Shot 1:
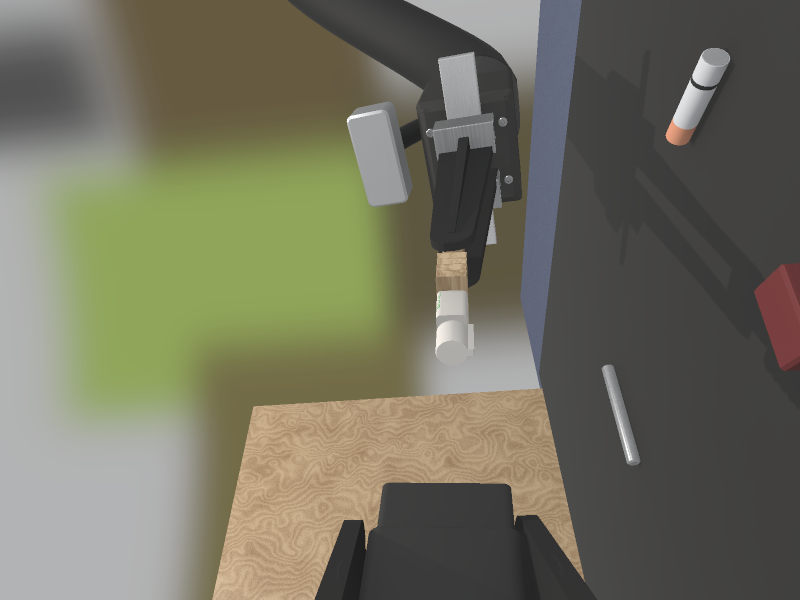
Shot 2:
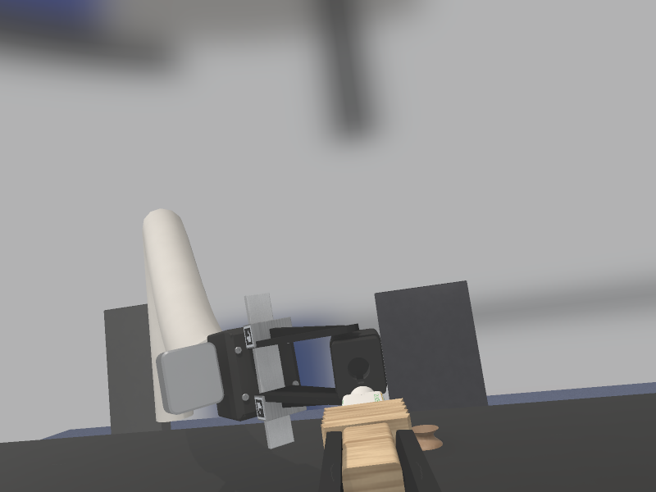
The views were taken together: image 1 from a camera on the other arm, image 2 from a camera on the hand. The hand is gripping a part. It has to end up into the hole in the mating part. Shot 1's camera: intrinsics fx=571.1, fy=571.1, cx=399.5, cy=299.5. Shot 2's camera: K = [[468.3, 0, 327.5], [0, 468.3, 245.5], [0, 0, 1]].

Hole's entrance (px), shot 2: (358, 368)

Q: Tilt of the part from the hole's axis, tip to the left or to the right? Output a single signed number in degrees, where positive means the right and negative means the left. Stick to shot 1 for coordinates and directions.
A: 0
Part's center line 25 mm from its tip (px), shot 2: (365, 419)

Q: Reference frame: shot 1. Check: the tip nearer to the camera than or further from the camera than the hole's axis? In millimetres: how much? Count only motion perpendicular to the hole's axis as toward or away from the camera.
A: 0 mm
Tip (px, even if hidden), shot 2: (363, 399)
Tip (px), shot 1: (452, 353)
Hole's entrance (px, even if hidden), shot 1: (448, 518)
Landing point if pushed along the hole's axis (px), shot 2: (358, 369)

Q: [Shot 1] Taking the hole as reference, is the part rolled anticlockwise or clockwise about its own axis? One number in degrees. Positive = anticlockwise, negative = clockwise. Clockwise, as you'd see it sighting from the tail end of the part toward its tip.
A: 0
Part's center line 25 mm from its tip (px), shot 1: (452, 308)
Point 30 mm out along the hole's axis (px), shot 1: (450, 423)
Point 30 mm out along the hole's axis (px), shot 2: (360, 381)
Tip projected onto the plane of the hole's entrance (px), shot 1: (449, 519)

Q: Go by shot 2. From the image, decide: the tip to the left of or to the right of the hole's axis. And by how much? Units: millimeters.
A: 0 mm
